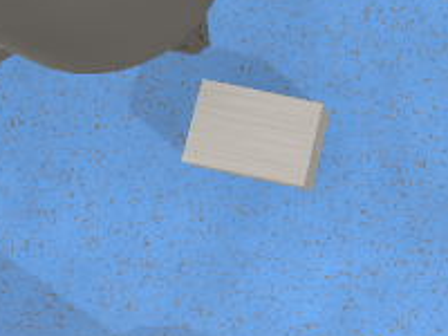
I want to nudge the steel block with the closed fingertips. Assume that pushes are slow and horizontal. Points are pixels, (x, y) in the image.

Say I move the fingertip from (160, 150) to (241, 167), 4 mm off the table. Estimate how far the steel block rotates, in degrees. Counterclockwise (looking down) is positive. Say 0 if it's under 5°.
28
